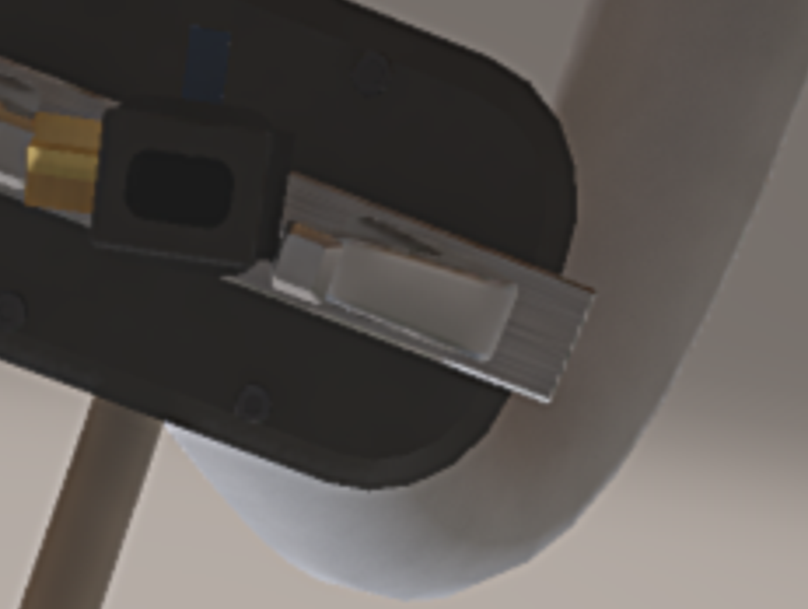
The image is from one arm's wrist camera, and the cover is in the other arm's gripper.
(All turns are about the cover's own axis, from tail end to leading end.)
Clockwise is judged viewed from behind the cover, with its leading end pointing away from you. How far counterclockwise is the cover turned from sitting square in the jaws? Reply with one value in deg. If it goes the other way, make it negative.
-12
